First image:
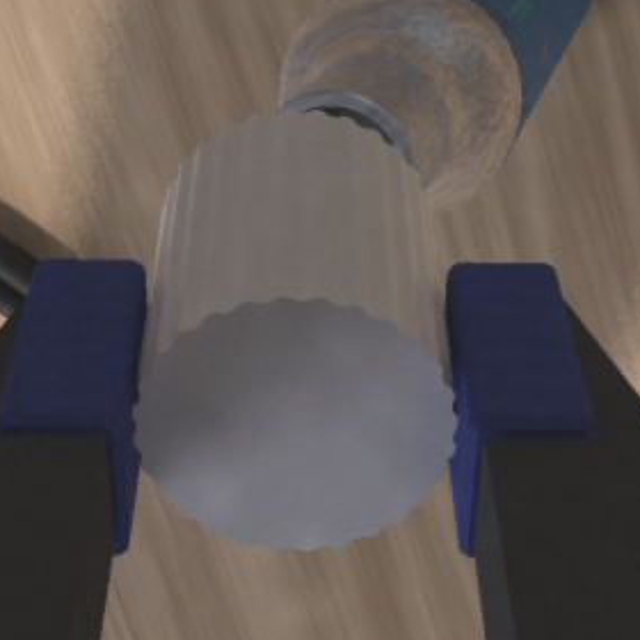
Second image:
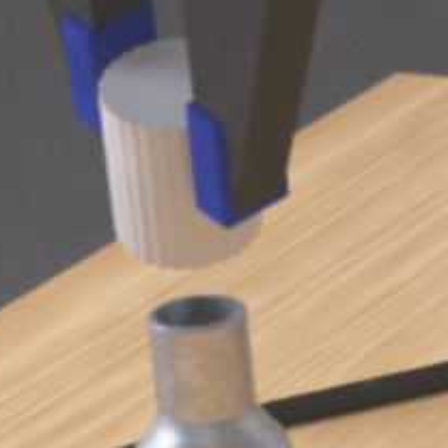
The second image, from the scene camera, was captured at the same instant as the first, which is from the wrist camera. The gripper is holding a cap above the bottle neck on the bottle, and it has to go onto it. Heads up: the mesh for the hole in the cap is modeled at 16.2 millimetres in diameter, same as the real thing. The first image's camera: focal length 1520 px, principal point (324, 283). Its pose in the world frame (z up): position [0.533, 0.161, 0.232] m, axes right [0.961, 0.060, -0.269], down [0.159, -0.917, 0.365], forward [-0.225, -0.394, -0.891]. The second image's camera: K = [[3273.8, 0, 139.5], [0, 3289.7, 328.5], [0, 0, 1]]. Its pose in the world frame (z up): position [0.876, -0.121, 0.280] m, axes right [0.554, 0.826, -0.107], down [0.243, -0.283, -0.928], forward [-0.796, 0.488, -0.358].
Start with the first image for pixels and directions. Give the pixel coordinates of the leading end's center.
(297, 229)
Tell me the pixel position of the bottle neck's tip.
(334, 173)
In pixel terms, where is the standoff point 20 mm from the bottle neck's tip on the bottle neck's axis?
(263, 254)
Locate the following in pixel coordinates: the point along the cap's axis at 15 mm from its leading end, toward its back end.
(296, 342)
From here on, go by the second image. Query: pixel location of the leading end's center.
(189, 222)
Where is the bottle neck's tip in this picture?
(196, 311)
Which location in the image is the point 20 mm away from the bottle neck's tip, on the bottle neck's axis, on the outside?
(182, 180)
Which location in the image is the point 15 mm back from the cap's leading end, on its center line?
(180, 139)
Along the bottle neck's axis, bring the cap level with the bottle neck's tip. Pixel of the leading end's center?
(199, 313)
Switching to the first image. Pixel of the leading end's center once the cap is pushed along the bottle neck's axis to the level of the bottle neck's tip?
(343, 175)
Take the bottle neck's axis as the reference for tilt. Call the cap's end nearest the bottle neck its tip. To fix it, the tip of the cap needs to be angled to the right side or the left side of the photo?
It needs to be angled to the right side.
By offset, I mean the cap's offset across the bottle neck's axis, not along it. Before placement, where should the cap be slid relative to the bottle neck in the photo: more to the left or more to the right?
It should be slid more to the left.
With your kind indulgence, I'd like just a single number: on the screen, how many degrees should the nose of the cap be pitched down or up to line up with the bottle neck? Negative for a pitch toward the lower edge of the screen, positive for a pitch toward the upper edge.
-12°
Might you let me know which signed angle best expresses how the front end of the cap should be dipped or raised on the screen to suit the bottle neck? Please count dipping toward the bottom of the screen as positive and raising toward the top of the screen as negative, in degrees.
+12°
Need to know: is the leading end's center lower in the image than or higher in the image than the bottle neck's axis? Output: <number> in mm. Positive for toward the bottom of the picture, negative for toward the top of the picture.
0
